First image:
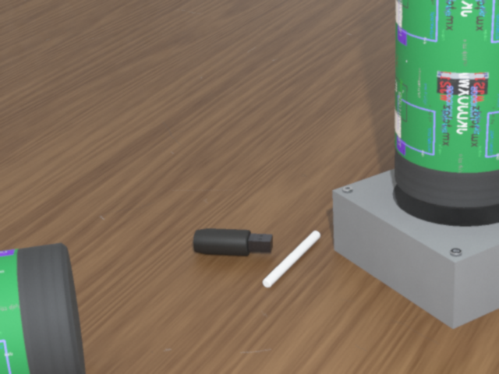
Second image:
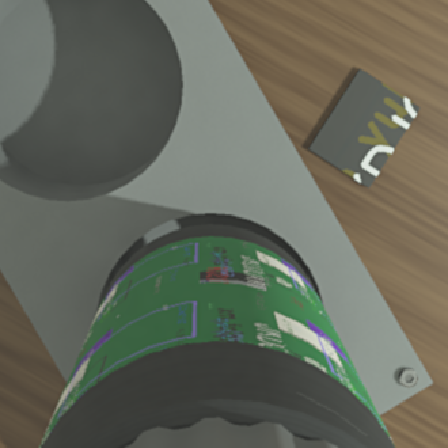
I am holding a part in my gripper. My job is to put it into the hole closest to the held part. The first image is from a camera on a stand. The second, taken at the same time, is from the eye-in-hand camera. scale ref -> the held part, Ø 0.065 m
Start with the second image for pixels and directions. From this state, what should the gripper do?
It's lined up and straight, so slide it straight in.
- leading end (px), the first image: (460,180)
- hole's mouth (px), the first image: (460,194)
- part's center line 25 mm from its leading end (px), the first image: (462,134)
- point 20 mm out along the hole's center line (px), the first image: (461,157)
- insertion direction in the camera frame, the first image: [0.06, 0.89, 0.44]
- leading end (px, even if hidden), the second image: (210,338)
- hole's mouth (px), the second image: (210,329)
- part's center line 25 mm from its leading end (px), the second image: (211,368)
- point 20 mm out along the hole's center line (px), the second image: (211,351)
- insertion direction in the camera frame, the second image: [-0.02, 0.02, 1.00]
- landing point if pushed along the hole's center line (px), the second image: (210,329)
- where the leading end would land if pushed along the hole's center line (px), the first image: (460,194)
